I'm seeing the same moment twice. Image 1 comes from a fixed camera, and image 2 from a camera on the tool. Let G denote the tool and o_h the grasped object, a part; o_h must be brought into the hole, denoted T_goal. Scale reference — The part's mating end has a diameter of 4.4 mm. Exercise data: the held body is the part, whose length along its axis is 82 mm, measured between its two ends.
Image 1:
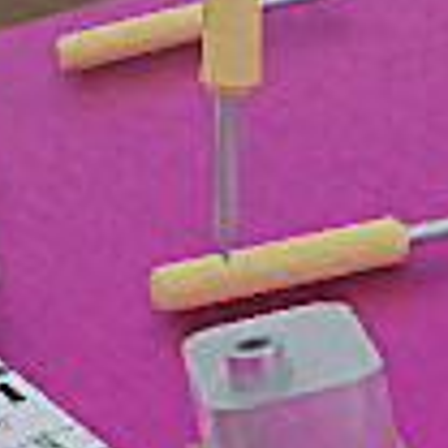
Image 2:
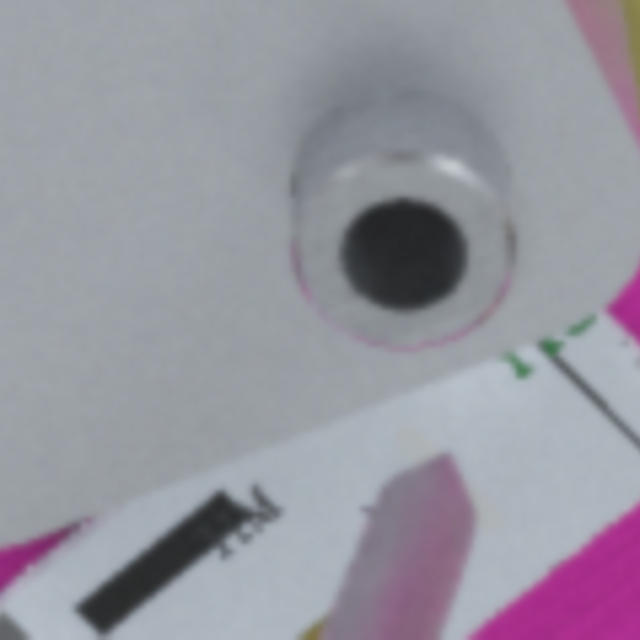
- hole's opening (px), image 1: (254, 343)
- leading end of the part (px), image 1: (226, 262)
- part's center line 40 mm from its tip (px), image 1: (231, 22)
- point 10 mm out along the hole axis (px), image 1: (242, 288)
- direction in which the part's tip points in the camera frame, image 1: [-0.05, 0.98, 0.20]
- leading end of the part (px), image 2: (446, 459)
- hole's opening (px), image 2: (403, 255)
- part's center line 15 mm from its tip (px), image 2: (394, 601)
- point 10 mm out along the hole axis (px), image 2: (408, 368)
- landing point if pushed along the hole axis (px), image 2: (436, 277)
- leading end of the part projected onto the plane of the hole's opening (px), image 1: (244, 347)

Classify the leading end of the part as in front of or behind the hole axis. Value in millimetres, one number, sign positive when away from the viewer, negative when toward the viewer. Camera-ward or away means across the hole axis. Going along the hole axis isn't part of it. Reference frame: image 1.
-1.0

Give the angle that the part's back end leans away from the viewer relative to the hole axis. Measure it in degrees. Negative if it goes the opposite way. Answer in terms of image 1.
+5

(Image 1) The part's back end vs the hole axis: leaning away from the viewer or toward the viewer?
away

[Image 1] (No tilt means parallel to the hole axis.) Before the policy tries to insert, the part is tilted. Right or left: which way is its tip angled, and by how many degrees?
Left, 13 degrees

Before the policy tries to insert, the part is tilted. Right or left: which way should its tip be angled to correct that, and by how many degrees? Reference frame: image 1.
Right, 13 degrees

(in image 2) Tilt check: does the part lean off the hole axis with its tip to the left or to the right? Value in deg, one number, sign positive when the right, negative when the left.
+9

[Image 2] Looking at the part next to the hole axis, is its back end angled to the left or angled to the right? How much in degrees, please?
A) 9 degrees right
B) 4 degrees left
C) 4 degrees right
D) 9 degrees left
D
